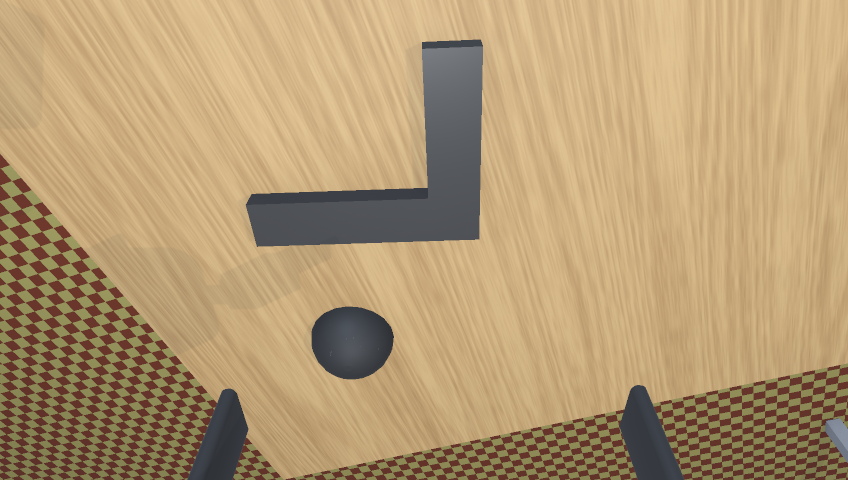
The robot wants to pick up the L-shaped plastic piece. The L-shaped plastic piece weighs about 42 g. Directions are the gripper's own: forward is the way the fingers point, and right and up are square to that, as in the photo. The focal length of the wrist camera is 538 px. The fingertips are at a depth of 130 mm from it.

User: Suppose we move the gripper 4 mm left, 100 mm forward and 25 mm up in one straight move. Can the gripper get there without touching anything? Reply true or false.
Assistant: true

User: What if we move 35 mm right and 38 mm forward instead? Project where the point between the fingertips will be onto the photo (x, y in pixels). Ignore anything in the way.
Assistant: (548, 301)

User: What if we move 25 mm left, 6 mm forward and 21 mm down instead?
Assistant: (343, 438)
